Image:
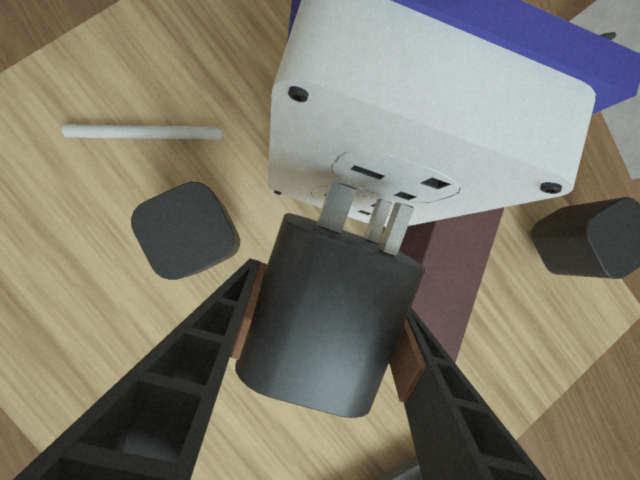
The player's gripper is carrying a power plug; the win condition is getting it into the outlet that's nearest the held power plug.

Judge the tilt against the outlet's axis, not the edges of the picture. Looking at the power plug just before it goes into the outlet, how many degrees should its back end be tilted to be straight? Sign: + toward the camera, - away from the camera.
+11.2°
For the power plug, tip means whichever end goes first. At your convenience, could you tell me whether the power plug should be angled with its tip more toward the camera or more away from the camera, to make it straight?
Away
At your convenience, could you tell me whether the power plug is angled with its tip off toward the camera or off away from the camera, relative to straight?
Toward
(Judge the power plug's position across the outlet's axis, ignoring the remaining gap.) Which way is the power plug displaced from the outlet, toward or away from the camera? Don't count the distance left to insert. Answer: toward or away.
away
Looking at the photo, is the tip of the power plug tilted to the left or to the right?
To the right.
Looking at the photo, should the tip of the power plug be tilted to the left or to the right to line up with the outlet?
To the left.
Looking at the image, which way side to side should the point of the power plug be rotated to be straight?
Left
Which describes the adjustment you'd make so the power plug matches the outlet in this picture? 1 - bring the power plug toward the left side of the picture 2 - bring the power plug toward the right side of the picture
2
